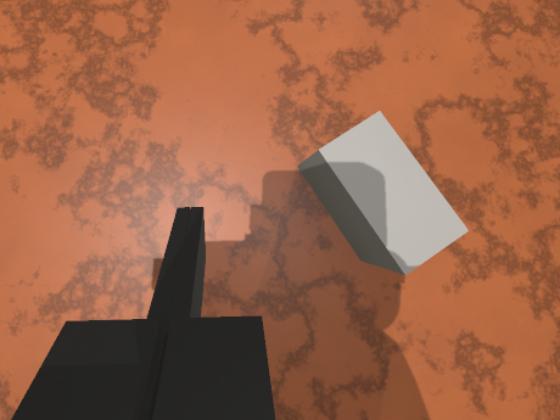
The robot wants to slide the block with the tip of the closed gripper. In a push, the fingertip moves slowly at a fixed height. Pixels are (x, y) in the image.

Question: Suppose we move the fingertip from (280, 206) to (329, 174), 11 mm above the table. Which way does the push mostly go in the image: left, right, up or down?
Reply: right

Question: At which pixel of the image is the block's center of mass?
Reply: (369, 193)

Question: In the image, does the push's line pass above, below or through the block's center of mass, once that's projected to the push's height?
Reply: Above it

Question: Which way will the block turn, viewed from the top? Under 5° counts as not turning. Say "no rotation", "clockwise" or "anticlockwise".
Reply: clockwise
